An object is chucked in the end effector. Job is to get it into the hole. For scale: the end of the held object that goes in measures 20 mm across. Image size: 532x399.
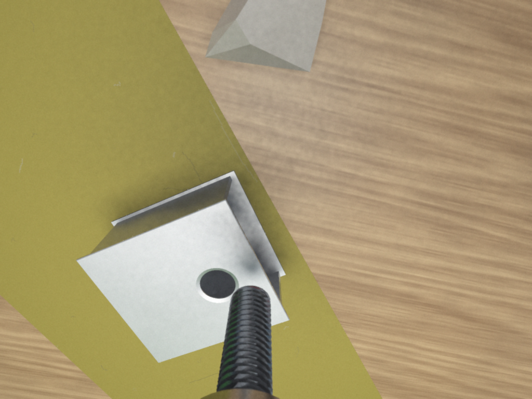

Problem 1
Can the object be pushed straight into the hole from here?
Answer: No. Tilt the object's back end 3° away from the camera, pivoting on its leading end. Move the object 18.2 mm left and 12.3 mm away from the camera. Then slide it straight in.
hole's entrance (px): [217, 285]
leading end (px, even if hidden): [250, 301]
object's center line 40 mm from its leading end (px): [245, 371]
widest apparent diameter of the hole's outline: 36 px
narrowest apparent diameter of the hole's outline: 29 px
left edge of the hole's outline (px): [199, 283]
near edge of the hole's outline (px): [219, 271]
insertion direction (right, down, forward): [0.00, -0.41, 0.91]
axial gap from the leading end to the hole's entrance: 23.3 mm
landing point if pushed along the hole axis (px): [252, 272]
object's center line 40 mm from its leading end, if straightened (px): [246, 376]
